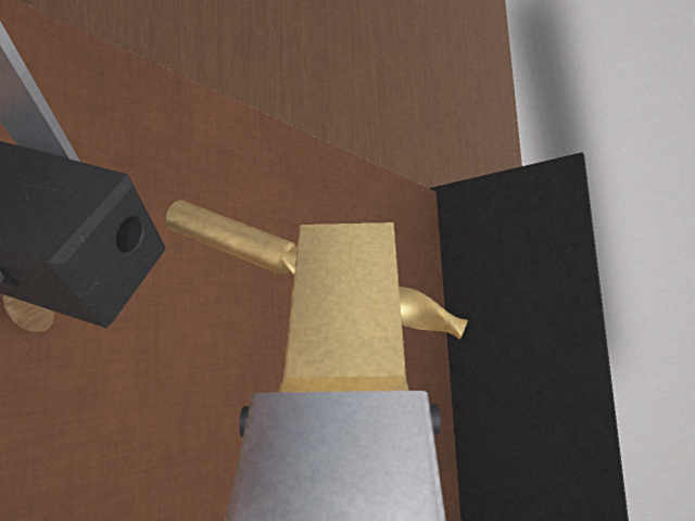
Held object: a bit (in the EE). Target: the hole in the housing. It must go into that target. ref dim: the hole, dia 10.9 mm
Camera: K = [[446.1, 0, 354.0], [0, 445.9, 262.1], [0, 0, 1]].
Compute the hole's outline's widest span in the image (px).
37 px
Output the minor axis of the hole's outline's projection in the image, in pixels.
24 px
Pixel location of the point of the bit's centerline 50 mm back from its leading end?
(322, 272)
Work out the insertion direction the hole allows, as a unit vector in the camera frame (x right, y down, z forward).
[-0.95, -0.26, 0.16]
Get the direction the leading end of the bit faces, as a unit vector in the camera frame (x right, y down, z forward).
[-0.89, -0.34, 0.29]
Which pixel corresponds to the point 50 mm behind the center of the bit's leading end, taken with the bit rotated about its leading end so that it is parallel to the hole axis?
(334, 257)
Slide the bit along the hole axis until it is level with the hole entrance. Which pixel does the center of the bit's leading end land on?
(145, 206)
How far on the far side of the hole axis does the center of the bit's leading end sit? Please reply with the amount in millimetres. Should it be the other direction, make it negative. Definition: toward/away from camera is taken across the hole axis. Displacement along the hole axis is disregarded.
2.9
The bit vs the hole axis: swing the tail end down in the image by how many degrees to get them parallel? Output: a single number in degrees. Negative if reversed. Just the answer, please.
-5.8
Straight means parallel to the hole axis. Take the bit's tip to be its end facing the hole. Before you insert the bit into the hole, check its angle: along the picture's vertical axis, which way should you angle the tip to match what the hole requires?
Down
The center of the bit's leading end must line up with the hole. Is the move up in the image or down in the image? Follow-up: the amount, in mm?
down, 9.4 mm
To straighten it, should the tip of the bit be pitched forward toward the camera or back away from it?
The tip should be pitched forward toward the camera.
